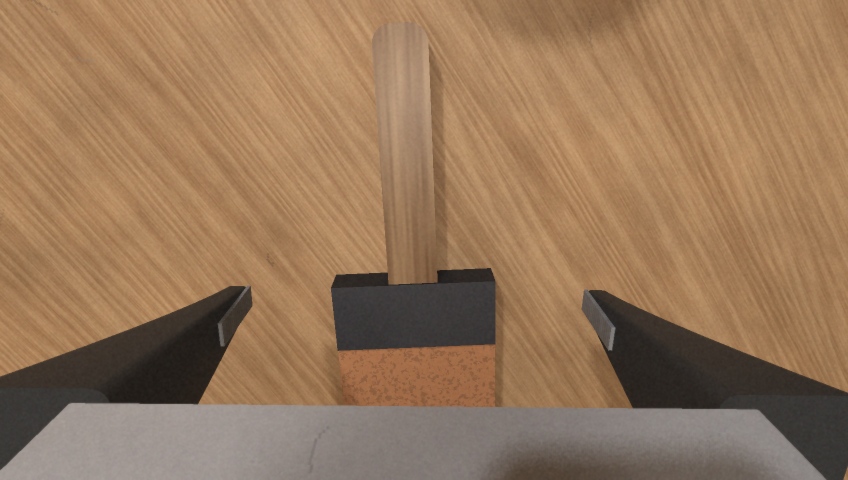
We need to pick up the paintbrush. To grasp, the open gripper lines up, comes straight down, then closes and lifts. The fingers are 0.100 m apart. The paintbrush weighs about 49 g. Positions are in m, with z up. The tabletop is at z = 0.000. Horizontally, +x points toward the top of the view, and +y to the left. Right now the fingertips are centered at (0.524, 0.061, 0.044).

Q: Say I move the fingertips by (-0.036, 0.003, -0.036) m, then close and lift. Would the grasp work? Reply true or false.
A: true
